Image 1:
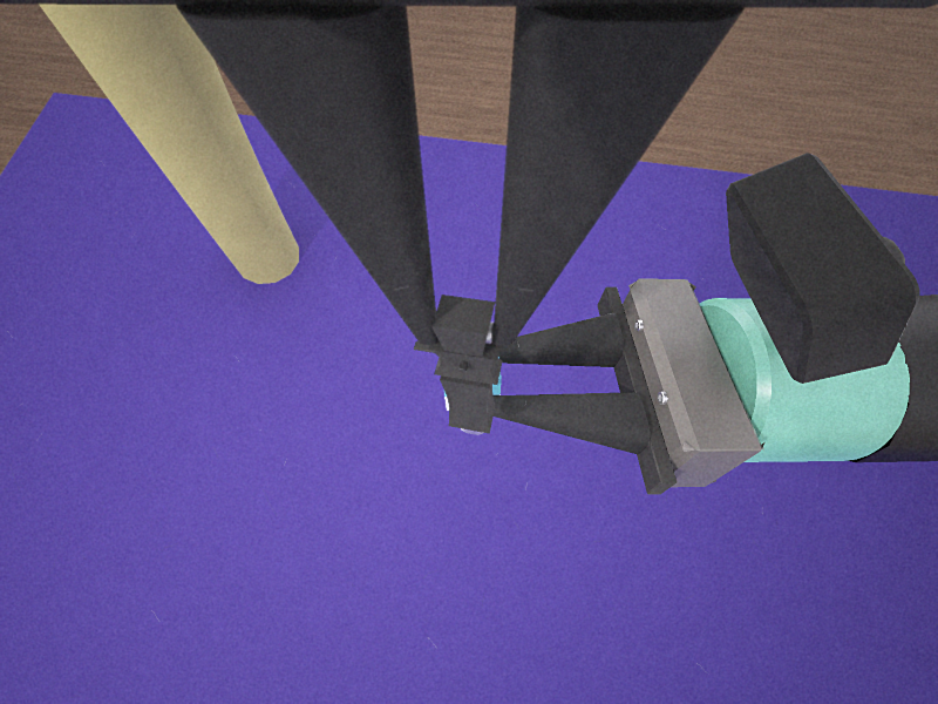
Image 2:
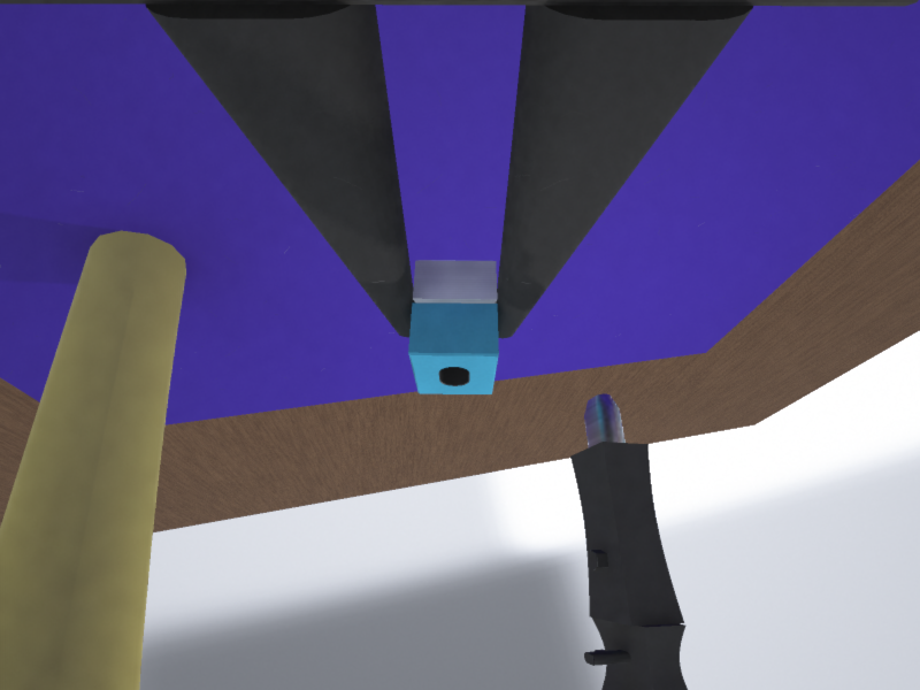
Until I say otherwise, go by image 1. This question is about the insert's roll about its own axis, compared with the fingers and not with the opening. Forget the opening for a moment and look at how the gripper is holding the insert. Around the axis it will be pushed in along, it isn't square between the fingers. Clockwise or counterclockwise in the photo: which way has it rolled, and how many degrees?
clockwise, 11 degrees
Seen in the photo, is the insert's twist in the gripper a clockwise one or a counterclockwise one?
It's a clockwise twist.
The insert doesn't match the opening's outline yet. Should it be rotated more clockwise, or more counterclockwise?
It should be rotated more counterclockwise.
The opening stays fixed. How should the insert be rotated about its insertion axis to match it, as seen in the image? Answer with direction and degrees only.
counterclockwise 14 degrees
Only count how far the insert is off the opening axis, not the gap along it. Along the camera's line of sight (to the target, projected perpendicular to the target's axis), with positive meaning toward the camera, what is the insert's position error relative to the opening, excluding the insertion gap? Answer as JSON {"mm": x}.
{"mm": 30.8}
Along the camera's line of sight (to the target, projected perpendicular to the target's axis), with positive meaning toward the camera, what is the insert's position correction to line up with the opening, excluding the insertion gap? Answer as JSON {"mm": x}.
{"mm": -30.8}
